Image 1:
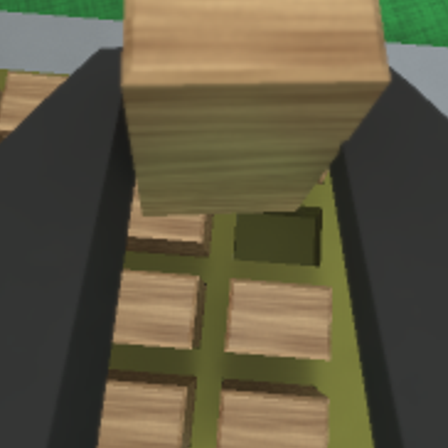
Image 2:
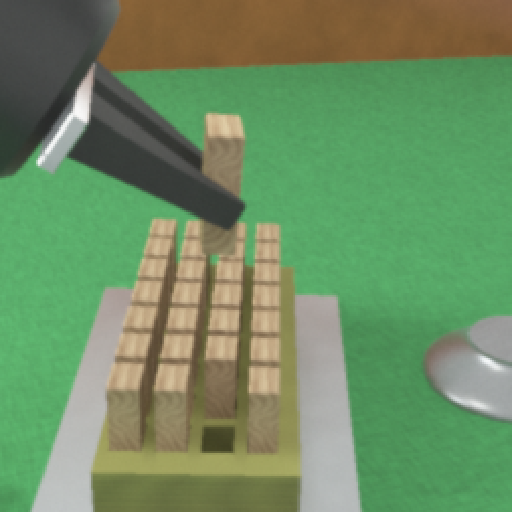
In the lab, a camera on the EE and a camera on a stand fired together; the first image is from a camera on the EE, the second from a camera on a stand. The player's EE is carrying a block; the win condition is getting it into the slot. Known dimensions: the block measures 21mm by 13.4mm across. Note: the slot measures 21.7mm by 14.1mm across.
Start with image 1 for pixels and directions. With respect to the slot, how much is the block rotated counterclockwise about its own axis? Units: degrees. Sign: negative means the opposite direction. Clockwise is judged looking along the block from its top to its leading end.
7
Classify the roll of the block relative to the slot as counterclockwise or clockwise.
counterclockwise
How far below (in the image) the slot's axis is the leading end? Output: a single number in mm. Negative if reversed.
1
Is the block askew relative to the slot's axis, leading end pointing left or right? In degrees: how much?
4 degrees left
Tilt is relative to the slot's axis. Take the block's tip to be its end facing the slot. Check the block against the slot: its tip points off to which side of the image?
Left
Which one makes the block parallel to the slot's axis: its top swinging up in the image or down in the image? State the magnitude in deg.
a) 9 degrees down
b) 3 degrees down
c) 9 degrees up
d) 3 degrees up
b
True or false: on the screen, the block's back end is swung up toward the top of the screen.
True
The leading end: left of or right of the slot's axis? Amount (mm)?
13 mm left
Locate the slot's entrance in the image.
(278, 233)
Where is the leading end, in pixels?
(218, 166)
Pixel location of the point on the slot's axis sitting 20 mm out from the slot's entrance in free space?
(282, 222)
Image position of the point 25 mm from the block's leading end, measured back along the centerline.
(231, 109)
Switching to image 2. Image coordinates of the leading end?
(216, 243)
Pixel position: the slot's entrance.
(218, 439)
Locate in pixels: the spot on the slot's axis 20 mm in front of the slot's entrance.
(218, 401)
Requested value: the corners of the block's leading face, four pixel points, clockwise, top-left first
(200, 232), (228, 233), (232, 255), (203, 254)
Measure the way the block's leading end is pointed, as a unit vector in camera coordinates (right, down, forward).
[-0.14, 0.83, 0.54]
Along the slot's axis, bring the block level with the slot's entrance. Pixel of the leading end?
(215, 423)
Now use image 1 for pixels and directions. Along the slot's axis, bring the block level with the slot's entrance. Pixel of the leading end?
(226, 238)
